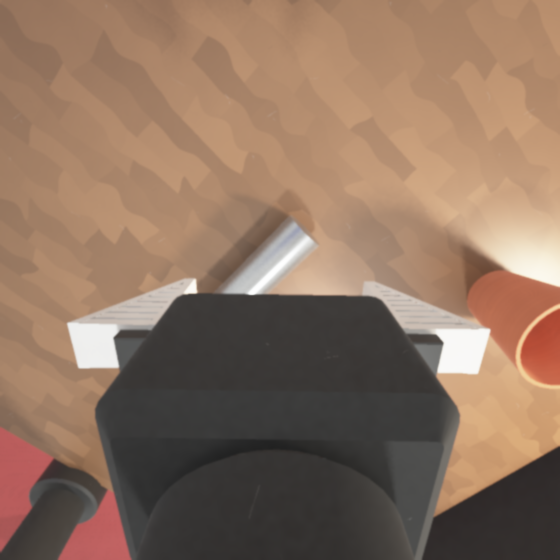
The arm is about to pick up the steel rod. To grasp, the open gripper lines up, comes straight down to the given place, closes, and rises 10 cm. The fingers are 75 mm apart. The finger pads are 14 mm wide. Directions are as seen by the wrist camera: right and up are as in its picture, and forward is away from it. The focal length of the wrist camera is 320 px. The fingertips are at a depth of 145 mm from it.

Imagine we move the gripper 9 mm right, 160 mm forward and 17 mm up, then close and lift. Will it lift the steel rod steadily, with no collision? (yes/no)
no

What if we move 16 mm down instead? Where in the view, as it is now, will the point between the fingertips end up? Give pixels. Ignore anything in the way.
(279, 330)

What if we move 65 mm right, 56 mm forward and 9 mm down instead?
(383, 304)

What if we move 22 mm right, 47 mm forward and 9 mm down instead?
(315, 305)

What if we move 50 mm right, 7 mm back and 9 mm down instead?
(394, 316)
